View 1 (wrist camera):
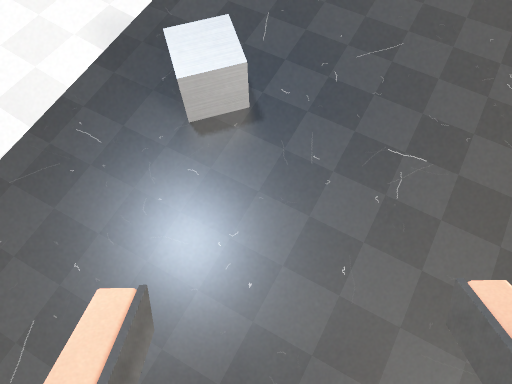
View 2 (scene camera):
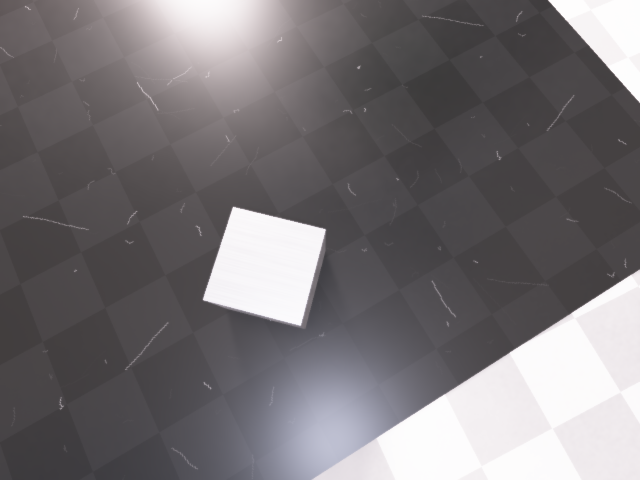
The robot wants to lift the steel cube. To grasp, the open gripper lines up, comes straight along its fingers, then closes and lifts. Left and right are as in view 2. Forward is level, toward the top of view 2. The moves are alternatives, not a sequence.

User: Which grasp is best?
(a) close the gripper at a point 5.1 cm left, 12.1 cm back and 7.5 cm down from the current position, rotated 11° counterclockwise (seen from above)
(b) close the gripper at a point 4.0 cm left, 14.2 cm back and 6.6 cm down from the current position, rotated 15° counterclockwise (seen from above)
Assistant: (b)

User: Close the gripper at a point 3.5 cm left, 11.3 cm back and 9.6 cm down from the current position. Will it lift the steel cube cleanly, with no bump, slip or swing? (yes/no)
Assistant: no

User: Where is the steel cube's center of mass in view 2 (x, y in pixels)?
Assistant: [271, 272]
